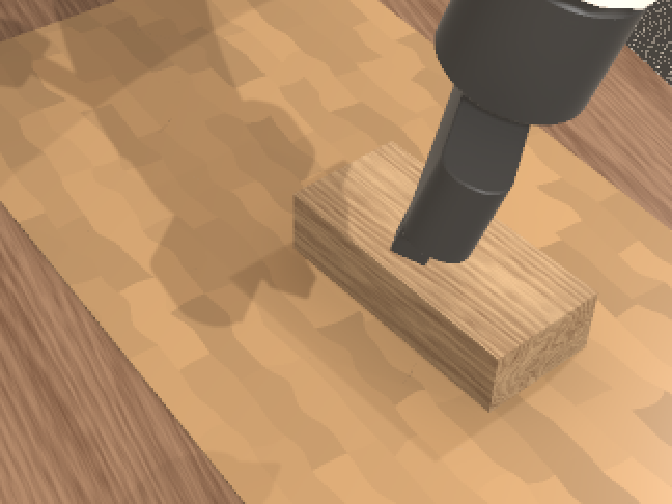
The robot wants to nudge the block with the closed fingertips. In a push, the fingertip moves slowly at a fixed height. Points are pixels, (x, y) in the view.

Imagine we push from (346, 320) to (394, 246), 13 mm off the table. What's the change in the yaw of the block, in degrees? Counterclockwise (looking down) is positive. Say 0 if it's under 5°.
-33

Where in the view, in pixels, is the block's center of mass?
(437, 269)

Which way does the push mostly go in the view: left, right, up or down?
up
